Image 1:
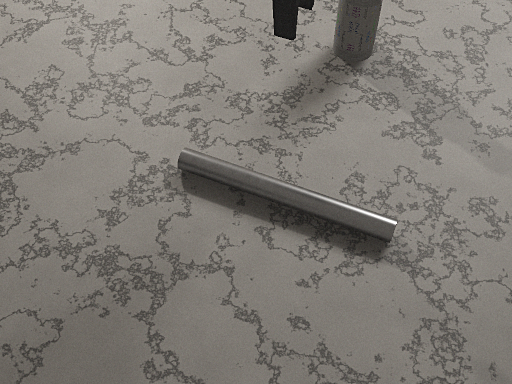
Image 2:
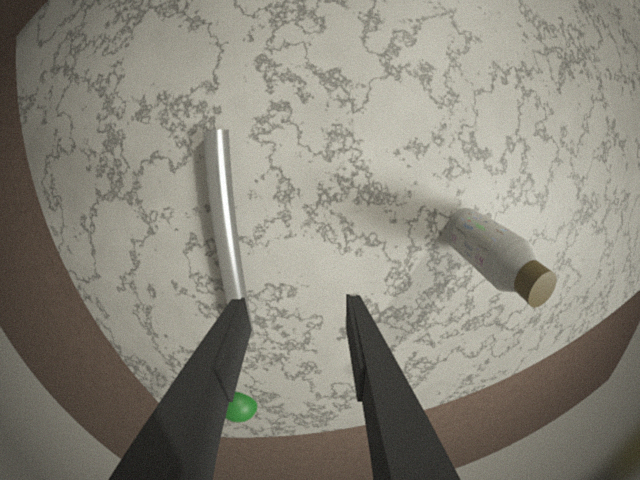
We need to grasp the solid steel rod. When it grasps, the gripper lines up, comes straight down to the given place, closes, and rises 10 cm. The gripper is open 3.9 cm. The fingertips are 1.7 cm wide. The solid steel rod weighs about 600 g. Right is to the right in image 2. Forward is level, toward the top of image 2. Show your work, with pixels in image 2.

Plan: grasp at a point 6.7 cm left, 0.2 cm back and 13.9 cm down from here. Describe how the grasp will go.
Open fingertips: [211, 219] and [251, 216]
Their height above the table: 0.5 cm
Way in: clear.
The fingers overlap it by 1.6 cm from their tips.
Width at the pads: 2.1 cm
Once gripped, the pads press on it head-on.
Weight: about 600 g
Center of mass: [227, 247], 2.6 cm horizontally from the middle of where it's gripped
The pads can hold that.
Answer: It's held firmly, and lifts cleanly.
